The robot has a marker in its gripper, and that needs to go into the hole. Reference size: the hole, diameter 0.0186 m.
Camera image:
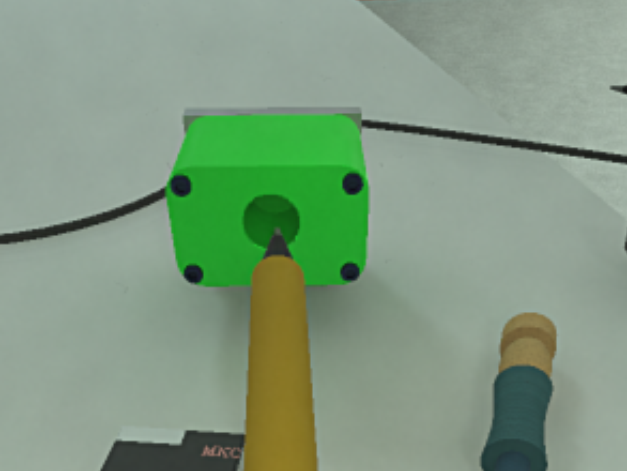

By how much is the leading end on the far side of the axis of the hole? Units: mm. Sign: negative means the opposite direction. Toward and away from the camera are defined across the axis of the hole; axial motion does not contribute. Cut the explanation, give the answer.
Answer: 1

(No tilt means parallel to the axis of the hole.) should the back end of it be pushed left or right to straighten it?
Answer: left

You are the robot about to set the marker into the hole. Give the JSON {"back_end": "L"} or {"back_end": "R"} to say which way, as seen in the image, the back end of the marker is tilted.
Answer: {"back_end": "R"}
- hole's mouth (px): (271, 223)
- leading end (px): (277, 229)
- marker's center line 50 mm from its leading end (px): (278, 310)
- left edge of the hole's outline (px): (242, 220)
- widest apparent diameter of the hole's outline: 57 px
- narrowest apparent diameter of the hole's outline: 54 px
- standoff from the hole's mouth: 2 mm
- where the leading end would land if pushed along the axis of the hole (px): (277, 227)
